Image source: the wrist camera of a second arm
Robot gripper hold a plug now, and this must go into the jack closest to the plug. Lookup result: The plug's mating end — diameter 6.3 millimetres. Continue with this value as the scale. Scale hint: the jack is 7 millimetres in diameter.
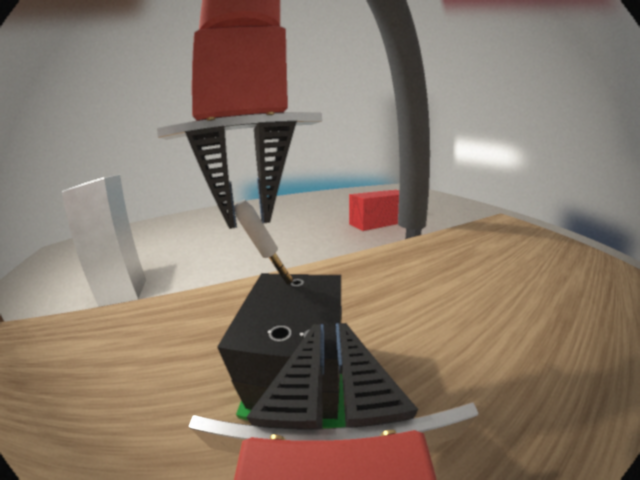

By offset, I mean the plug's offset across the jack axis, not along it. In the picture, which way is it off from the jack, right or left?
left
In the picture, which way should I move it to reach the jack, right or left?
right
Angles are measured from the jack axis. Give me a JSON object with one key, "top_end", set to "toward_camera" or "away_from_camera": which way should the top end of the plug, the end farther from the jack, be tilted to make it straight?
{"top_end": "away_from_camera"}
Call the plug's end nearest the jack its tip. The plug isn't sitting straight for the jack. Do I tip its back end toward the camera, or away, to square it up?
Away
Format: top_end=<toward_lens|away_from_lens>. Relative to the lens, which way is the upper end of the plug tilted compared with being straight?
top_end=toward_lens
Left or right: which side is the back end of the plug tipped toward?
Left
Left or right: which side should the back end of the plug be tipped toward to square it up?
Right
